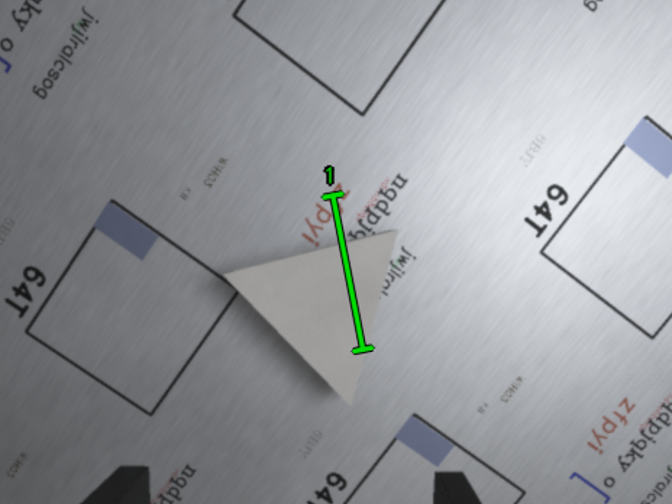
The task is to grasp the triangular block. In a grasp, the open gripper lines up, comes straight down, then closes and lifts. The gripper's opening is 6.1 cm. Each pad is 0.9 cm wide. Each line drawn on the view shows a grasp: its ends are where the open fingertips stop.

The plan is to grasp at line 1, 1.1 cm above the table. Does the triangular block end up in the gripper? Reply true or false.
false
